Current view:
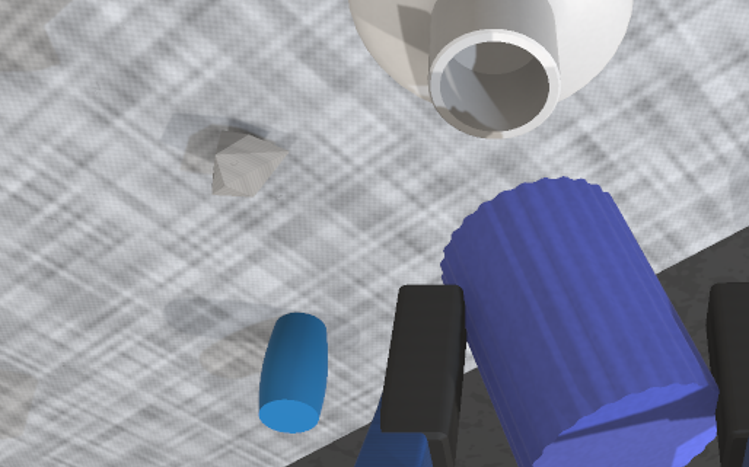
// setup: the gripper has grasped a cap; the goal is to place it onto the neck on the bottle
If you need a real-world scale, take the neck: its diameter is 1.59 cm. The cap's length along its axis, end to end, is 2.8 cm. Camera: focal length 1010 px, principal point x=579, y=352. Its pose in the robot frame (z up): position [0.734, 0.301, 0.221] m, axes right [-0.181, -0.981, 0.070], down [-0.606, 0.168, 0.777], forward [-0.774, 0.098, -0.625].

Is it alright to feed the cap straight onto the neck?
Not yet. Tilt the cap's back end 18° left and 4° towards the camera, pivoting on its leading end. Shift the cap 3.5 mm left and 8.6 mm towards the camera. Then slide it straight on.

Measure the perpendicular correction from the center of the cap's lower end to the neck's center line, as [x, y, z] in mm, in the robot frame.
[9.2, 1.7, 0.0]

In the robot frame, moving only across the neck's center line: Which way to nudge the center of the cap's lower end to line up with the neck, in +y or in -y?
+y

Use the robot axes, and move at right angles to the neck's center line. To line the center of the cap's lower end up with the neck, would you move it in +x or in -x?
+x

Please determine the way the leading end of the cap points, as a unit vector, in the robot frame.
[0.13, 0.29, -0.95]

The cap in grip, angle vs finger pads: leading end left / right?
Left

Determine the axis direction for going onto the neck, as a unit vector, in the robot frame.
[0.00, 0.00, -1.00]
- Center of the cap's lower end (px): x=531, y=247
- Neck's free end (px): x=494, y=88
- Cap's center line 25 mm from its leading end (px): x=615, y=422
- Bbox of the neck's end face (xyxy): [427, 30, 560, 140]
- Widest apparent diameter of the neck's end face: 133 px
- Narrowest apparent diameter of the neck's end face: 110 px
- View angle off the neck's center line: 36°
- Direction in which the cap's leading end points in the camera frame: [-0.37, -0.77, 0.52]
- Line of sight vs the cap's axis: 52°
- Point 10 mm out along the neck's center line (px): x=496, y=142
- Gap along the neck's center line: 18.4 mm
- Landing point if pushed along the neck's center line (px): x=525, y=144
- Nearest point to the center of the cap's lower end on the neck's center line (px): x=497, y=192
